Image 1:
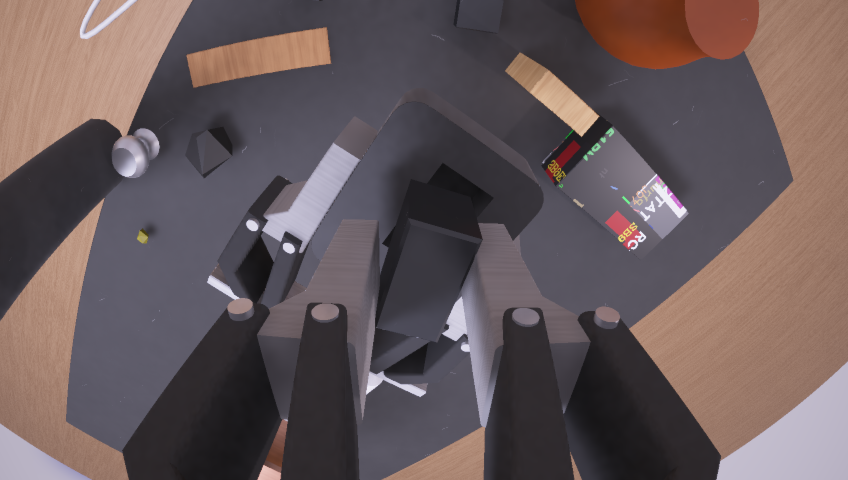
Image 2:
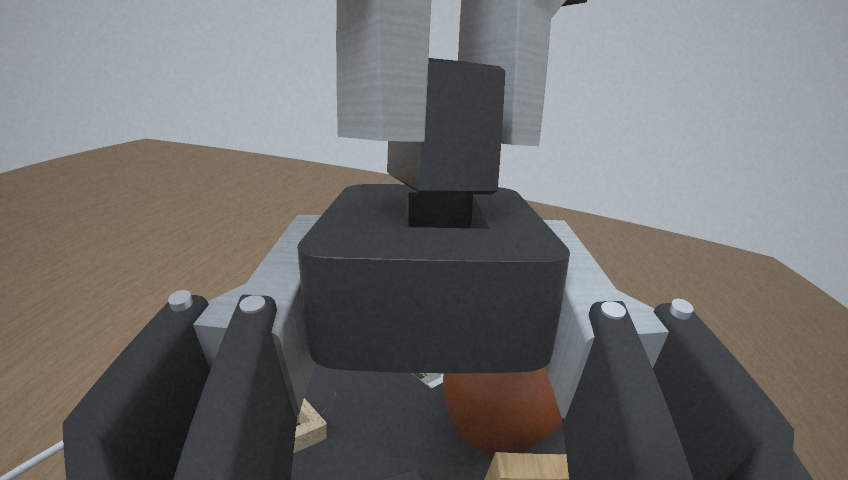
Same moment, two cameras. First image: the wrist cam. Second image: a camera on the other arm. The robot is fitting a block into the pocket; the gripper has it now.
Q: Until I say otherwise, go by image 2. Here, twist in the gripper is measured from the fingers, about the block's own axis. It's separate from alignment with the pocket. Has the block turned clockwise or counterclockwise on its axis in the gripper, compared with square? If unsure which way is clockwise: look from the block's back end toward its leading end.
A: Clockwise
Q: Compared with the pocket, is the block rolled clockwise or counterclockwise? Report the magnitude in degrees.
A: Counterclockwise, 17 degrees
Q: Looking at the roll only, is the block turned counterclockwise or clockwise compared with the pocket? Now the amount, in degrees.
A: Counterclockwise, 17 degrees
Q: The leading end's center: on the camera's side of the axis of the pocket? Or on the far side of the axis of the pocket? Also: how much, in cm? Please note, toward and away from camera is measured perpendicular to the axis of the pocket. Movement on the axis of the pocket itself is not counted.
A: Camera's side, 0.30 cm
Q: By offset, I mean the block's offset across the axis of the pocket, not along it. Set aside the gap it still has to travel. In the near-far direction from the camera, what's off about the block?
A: It's too near the camera.
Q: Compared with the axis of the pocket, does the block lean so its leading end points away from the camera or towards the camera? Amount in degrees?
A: Towards, 4 degrees
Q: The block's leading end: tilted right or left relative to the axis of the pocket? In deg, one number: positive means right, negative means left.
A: -1
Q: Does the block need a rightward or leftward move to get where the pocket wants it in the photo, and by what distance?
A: Rightward, 2.1 mm
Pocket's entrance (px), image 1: (436, 221)
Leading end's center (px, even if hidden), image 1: (423, 235)
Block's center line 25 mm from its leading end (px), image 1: (424, 284)
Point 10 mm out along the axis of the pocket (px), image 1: (435, 238)
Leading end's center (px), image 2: (435, 183)
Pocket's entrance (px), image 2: (443, 207)
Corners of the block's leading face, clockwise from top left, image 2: (390, 175), (445, 176), (491, 194), (421, 194)
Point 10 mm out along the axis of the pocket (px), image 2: (444, 167)
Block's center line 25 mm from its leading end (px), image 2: (441, 76)
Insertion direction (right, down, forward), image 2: [-0.03, 0.95, 0.32]
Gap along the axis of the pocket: 0.66 cm
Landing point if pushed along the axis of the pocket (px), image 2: (434, 210)
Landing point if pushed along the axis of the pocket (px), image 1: (424, 224)
